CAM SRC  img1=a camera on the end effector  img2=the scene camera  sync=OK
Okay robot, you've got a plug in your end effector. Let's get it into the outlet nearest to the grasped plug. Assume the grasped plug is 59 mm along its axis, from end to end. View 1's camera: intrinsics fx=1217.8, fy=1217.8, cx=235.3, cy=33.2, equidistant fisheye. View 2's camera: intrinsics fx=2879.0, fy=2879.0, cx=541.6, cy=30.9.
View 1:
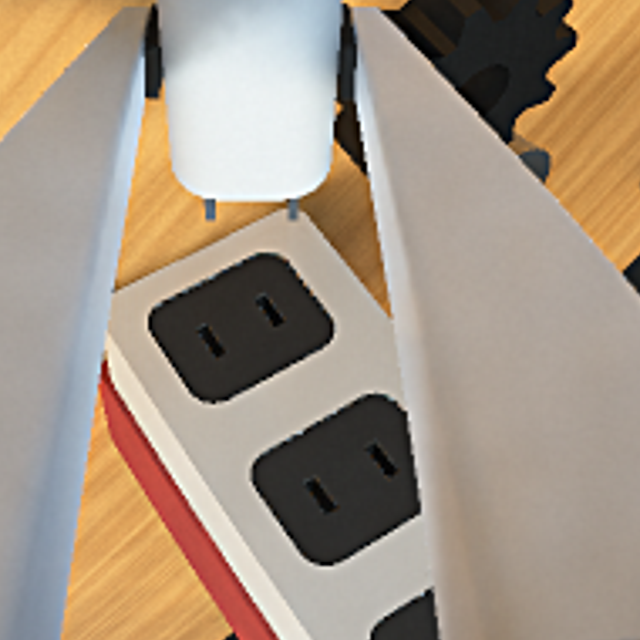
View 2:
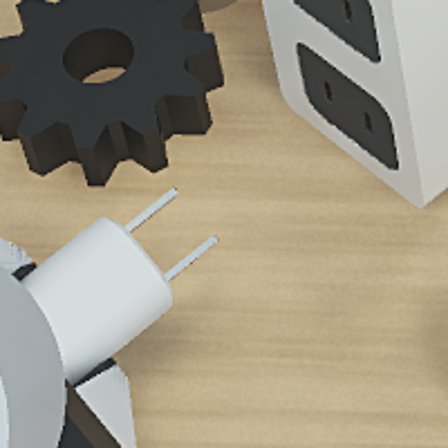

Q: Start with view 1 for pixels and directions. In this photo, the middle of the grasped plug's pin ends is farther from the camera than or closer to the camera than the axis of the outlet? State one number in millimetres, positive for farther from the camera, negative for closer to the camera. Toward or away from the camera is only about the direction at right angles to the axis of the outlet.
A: -3.4
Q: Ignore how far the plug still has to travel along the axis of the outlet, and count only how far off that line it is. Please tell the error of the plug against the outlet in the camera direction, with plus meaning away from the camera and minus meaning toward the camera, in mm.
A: -3.4 mm
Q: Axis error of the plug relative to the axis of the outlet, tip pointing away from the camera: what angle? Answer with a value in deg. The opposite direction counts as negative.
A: 0
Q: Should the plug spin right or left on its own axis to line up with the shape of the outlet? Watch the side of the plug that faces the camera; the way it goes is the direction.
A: Right
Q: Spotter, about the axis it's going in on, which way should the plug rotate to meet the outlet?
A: Counterclockwise
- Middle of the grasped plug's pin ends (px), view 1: (251, 205)
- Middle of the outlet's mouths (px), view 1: (241, 324)
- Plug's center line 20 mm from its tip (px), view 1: (251, 123)
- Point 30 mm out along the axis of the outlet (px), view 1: (239, 233)
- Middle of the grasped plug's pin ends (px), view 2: (194, 216)
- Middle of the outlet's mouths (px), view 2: (347, 107)
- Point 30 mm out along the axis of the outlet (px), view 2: (242, 191)
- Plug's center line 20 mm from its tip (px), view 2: (120, 275)
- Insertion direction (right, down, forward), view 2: [0.70, -0.57, 0.42]
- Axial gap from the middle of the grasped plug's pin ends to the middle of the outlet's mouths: 42.6 mm
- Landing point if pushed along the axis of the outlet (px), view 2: (345, 96)
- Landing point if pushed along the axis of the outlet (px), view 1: (251, 340)
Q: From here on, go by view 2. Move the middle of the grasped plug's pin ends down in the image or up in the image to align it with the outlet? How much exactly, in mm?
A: 2.1 mm down
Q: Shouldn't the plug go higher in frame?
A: No
